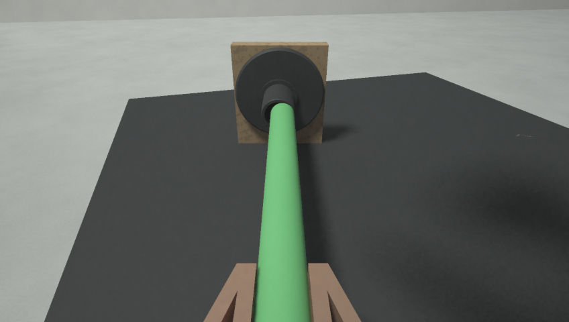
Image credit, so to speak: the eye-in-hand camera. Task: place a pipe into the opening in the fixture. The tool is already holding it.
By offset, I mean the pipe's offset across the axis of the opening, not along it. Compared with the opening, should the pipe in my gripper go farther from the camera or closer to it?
It should go farther from the camera.
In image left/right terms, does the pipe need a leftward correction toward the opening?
Yes
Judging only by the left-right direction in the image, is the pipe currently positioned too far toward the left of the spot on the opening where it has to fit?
No
